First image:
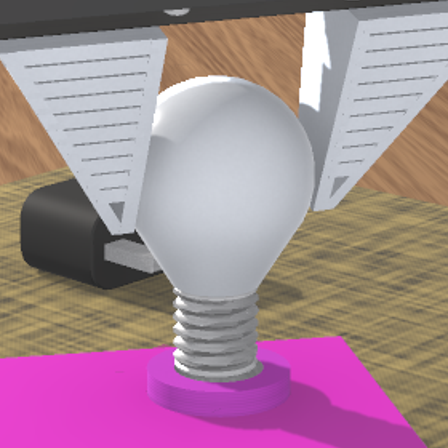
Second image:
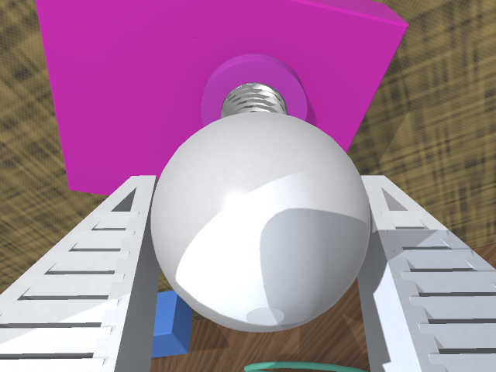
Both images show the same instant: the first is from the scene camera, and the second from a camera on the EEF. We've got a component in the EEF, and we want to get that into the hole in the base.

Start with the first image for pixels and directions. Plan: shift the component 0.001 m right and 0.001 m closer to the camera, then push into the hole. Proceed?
Yes. It's already straight, so go ahead.
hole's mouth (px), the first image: [218, 366]
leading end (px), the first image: [215, 364]
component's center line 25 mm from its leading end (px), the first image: [216, 243]
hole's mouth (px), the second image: [254, 113]
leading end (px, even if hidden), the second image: [253, 111]
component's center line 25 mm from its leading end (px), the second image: [256, 170]
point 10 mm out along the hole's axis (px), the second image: [255, 134]
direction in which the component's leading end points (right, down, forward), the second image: [-0.02, -0.66, 0.75]
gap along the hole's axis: 0.000 m
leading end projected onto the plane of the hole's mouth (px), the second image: [253, 110]
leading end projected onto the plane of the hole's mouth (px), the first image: [215, 365]
